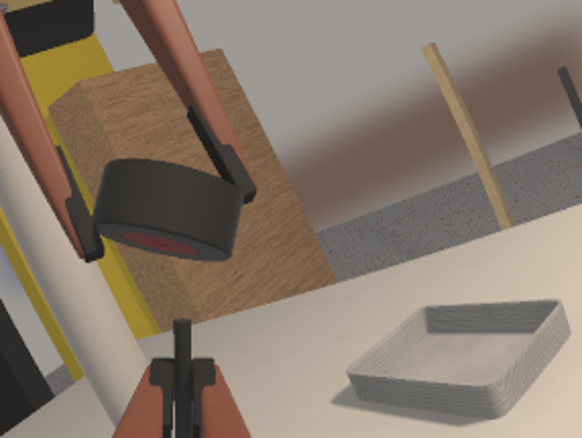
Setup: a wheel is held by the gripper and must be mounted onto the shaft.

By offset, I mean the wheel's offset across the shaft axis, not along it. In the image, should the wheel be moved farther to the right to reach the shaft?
Yes

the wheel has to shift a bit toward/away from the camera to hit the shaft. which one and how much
toward, 25.5 mm

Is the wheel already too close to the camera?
No

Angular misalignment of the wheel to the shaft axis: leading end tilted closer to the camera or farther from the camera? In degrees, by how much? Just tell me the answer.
Closer, 17°

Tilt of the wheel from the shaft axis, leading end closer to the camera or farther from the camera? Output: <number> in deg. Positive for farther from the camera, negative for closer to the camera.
-17

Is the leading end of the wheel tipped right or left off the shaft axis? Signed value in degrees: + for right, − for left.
-13

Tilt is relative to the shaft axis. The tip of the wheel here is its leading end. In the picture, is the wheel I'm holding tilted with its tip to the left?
Yes

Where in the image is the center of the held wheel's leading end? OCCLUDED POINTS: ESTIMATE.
(160, 244)

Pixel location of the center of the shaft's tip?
(182, 320)

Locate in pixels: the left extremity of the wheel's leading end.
(89, 228)

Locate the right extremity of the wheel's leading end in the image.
(231, 259)

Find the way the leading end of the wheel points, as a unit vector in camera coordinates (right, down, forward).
[-0.21, 0.96, -0.19]

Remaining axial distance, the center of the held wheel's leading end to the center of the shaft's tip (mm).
15.9 mm

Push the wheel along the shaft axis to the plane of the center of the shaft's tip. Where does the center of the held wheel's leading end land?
(160, 298)

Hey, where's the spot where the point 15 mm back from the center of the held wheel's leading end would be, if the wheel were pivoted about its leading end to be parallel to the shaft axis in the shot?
(159, 191)
